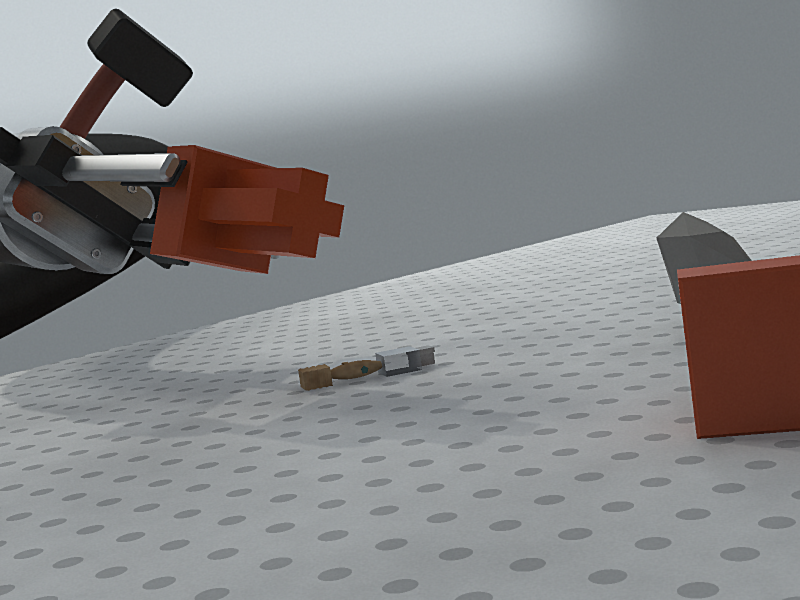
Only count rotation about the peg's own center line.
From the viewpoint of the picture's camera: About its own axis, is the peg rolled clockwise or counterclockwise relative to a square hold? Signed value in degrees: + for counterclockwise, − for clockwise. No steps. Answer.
20
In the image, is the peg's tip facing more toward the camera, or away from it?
toward
